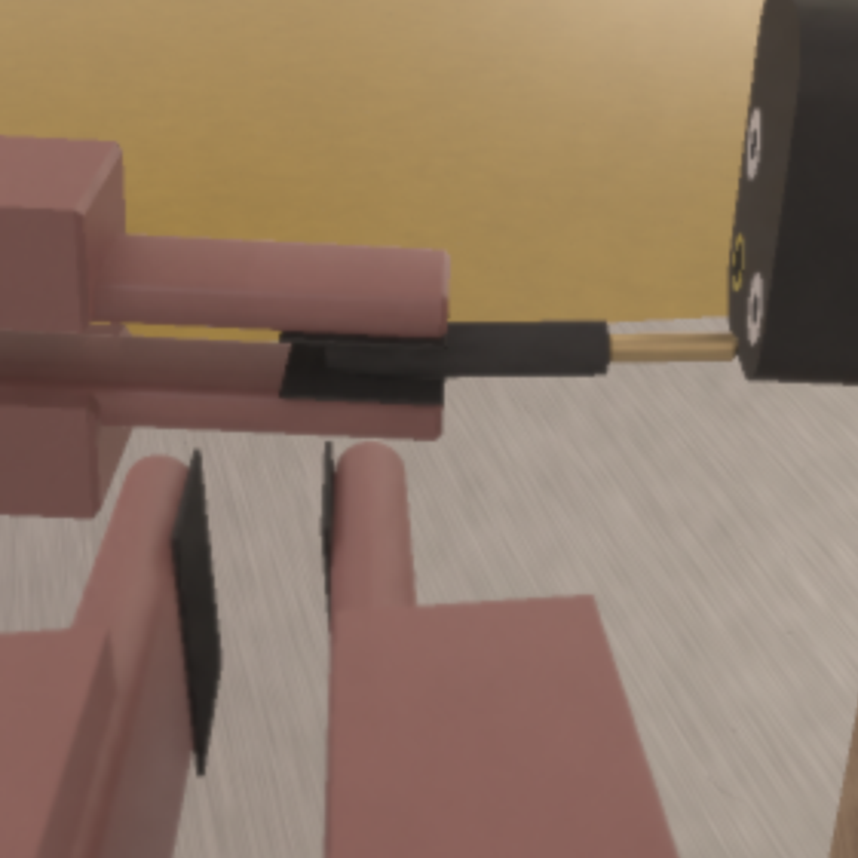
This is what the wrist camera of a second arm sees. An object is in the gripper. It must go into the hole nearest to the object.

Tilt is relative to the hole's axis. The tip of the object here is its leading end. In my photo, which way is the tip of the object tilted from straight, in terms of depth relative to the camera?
Away from the camera
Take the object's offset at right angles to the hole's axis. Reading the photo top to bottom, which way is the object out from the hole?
Toward the bottom
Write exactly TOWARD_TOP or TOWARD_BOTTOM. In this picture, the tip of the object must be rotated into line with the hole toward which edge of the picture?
TOWARD_BOTTOM
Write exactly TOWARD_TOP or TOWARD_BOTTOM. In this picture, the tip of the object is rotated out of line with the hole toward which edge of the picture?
TOWARD_TOP
